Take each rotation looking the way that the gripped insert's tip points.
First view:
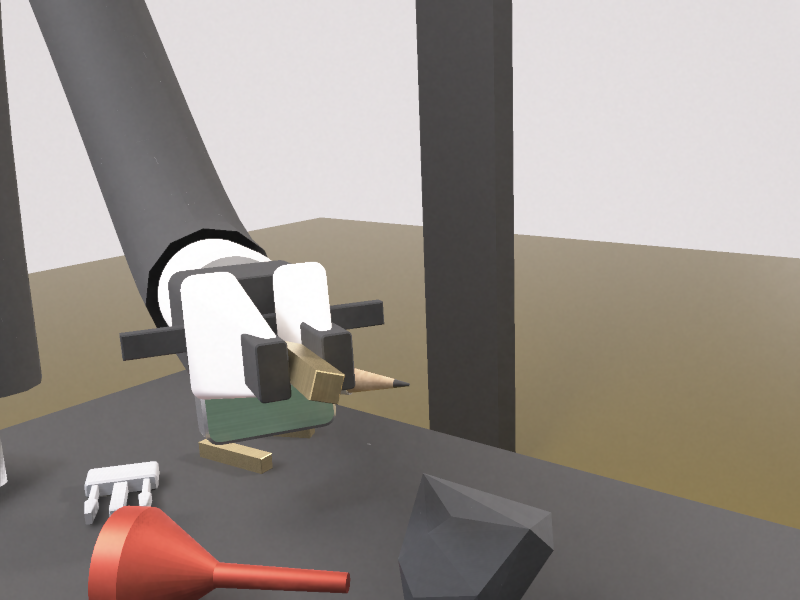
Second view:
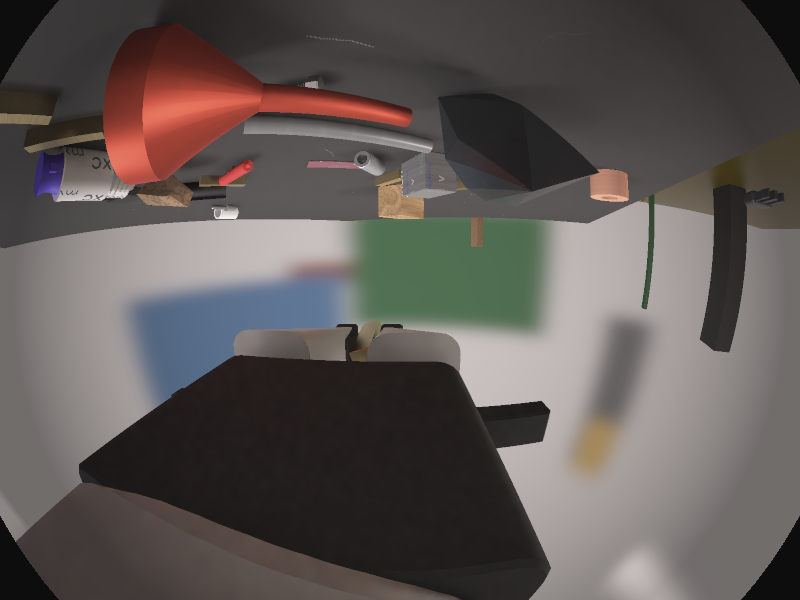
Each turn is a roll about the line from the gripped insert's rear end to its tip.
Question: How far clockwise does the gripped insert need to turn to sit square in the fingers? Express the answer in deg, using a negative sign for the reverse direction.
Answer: 18
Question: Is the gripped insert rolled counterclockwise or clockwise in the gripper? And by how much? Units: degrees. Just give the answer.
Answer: counterclockwise, 18°
